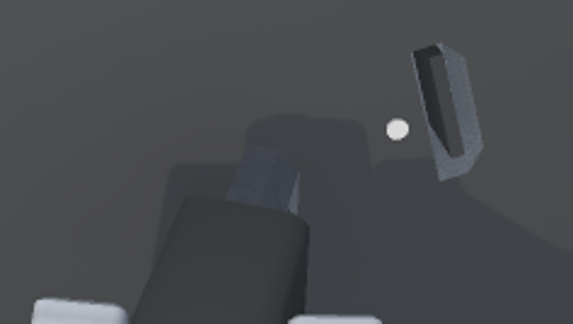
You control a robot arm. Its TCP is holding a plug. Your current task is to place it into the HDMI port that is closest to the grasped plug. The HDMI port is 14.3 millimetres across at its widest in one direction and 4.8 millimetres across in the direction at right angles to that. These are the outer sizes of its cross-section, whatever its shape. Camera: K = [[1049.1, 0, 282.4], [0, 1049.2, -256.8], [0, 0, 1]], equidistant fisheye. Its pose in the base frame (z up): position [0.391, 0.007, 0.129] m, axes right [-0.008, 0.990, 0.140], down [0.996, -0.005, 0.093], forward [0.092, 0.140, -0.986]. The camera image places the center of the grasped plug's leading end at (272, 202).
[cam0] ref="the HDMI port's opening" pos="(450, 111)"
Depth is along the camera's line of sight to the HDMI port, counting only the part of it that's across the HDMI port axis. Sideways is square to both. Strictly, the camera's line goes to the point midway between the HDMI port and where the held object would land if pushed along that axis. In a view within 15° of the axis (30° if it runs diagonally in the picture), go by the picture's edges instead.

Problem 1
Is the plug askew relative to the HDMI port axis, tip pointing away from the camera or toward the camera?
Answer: Toward
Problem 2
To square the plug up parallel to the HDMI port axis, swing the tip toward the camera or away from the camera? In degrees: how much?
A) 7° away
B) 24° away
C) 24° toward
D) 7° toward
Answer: A
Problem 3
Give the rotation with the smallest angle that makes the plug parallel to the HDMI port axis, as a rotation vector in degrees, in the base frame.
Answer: [-21, -16, 0]
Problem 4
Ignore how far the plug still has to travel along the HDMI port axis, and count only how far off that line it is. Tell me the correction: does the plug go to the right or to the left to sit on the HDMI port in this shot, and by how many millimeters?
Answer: To the right, 18 millimeters
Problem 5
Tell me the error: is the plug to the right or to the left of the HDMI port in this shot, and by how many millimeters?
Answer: To the left, 18 millimeters
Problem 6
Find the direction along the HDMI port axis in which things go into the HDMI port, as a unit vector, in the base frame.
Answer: [0.00, 0.00, -1.00]
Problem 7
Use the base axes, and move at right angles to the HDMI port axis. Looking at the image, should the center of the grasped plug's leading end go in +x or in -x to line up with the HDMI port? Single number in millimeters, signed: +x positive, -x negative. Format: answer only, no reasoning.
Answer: -5
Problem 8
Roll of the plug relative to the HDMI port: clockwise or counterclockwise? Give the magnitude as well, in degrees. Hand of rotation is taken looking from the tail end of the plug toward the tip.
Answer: Clockwise, 16°
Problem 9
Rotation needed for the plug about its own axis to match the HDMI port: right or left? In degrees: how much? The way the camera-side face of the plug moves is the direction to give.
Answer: Left, 16°
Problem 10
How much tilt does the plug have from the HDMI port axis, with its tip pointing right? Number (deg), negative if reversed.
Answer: +26
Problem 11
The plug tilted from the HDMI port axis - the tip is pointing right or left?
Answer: Right
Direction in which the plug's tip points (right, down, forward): [0.23, -0.36, 0.90]
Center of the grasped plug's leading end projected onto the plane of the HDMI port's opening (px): (265, 174)
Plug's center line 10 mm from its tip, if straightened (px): (289, 264)
